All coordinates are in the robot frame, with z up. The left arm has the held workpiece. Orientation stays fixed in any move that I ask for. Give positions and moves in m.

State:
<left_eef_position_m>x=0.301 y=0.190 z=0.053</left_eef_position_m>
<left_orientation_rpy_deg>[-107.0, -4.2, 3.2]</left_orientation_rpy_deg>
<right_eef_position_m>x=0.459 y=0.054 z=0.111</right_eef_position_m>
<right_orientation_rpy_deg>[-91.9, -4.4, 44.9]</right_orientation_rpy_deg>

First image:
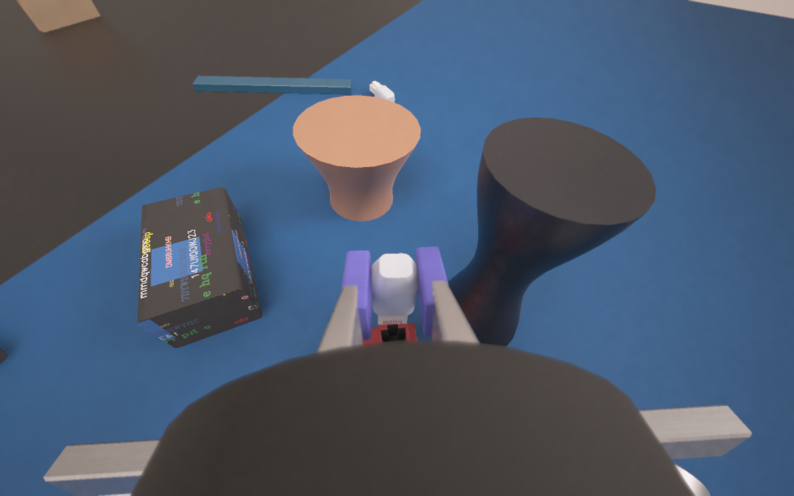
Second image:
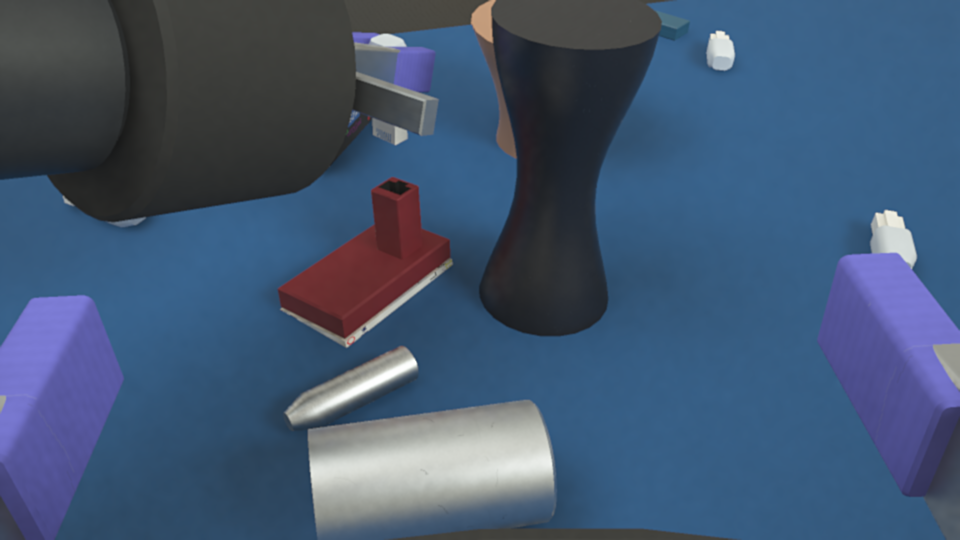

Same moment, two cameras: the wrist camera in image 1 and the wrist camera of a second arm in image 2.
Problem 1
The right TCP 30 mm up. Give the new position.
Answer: x=0.459 y=0.054 z=0.141
